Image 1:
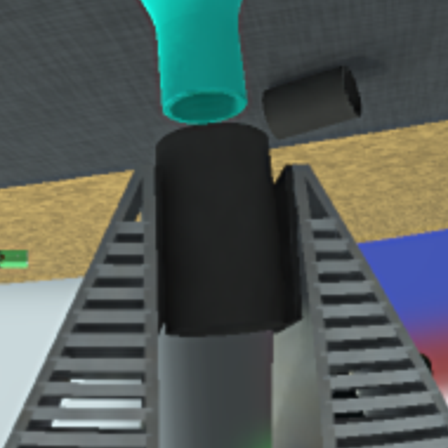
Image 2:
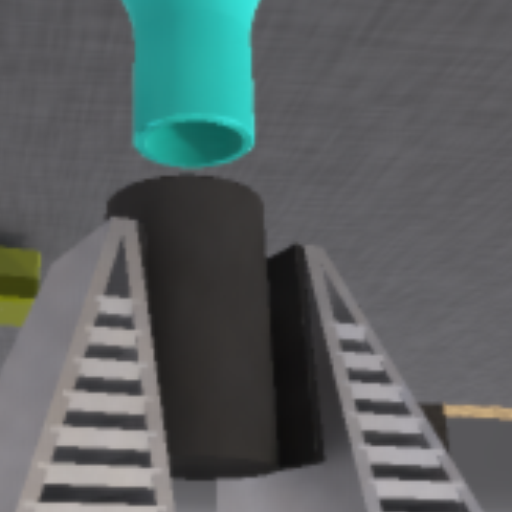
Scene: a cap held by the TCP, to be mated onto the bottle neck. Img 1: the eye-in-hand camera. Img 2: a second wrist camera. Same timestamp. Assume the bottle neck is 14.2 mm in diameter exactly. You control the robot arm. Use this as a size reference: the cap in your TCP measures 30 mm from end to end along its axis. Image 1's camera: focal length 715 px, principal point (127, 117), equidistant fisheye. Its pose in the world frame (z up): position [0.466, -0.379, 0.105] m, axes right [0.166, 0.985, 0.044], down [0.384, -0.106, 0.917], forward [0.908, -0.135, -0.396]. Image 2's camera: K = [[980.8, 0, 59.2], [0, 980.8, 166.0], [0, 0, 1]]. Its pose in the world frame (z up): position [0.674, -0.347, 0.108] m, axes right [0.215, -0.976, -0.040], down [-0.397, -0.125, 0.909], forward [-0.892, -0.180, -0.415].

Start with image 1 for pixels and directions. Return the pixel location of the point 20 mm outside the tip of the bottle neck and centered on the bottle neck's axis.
(215, 224)
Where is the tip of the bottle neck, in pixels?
(205, 107)
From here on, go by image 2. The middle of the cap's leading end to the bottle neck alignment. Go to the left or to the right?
right
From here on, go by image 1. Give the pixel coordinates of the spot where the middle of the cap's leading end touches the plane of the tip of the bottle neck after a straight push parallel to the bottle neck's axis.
(207, 102)
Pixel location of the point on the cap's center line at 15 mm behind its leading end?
(219, 235)
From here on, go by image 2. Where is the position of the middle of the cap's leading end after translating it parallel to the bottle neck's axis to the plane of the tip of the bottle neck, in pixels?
(183, 150)
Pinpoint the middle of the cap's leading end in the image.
(183, 205)
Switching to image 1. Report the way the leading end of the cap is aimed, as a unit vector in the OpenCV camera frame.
[-0.04, -0.92, 0.39]
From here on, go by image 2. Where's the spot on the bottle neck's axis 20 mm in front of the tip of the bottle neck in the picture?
(196, 308)
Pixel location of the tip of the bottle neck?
(193, 143)
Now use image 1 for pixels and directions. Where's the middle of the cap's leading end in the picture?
(211, 143)
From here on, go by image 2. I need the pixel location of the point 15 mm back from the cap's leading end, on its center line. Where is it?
(186, 331)
